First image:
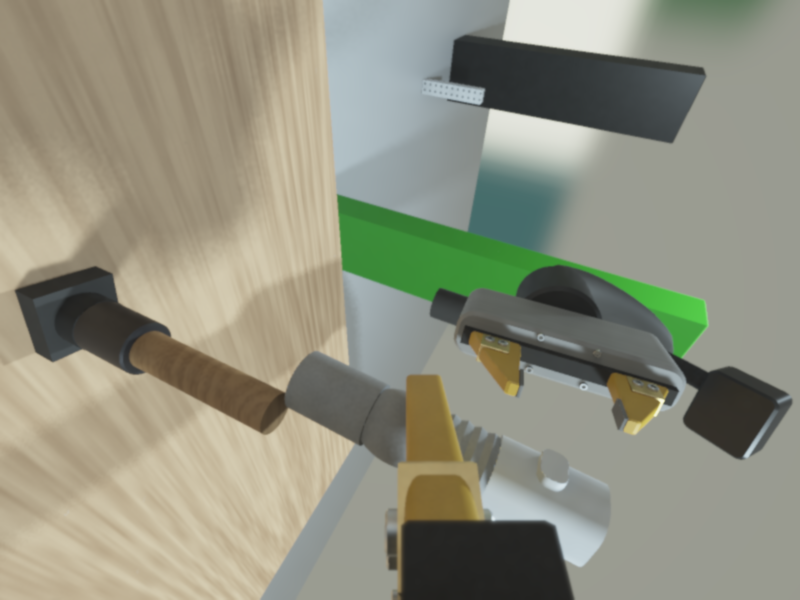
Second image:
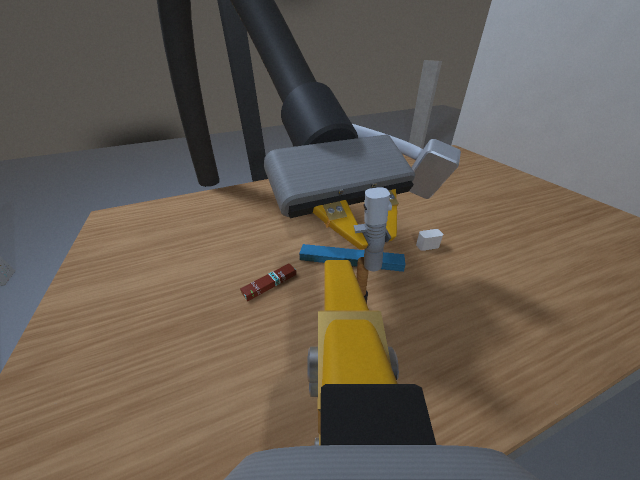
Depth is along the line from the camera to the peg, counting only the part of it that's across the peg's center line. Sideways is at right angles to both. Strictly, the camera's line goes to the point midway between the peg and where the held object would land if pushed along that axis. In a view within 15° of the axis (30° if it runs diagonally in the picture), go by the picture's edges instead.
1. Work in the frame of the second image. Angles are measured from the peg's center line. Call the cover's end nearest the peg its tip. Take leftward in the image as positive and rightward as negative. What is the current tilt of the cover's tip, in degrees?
-3.1°
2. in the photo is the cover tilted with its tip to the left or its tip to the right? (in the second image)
right
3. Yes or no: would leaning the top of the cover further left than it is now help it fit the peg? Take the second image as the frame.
no
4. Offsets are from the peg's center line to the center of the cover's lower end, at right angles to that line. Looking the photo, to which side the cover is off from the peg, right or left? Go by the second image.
Right
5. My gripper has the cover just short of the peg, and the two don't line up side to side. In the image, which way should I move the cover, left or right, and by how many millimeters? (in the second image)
Left, 9.1 mm
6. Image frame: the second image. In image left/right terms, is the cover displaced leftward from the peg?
No
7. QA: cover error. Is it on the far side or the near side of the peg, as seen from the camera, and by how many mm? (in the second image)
Near side, 6.5 mm
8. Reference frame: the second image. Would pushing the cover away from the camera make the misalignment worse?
No
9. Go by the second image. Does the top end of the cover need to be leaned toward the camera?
No
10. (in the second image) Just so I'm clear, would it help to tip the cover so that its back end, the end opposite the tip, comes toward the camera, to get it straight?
No
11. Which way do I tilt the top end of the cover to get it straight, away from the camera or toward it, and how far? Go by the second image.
Away from the camera, 2.3 degrees
